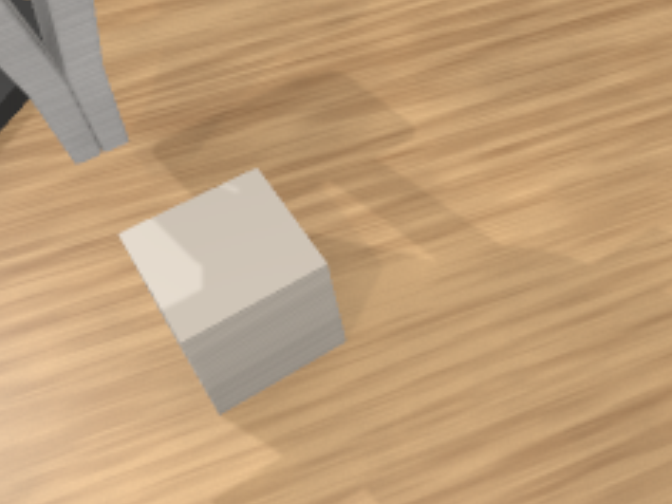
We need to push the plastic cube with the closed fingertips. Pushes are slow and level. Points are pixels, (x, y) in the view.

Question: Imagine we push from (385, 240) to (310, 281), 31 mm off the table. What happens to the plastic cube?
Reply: It slides, and turns clockwise by about 10° (seen from above).
